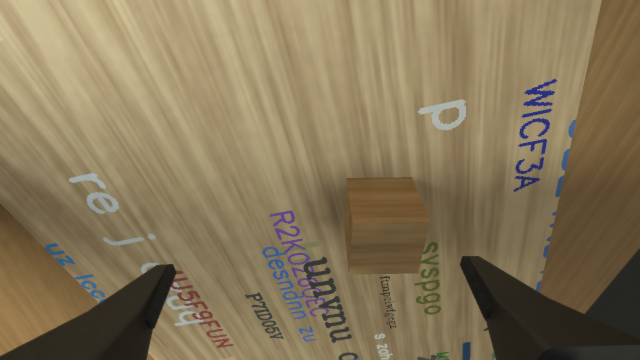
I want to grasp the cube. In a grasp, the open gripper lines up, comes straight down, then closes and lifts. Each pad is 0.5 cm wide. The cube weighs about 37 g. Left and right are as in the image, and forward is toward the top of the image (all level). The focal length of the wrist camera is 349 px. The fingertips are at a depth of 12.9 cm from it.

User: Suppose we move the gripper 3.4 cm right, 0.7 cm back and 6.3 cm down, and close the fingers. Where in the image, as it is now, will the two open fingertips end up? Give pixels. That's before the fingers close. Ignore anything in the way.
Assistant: (281, 182) and (479, 177)

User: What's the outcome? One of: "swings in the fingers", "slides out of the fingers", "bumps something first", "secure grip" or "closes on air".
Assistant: closes on air
